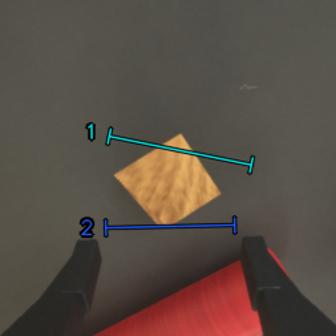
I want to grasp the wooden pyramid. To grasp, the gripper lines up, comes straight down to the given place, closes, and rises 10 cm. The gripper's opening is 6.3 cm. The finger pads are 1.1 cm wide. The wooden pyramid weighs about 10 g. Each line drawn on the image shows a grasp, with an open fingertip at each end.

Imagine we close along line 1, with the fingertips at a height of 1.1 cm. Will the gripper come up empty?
Yes.
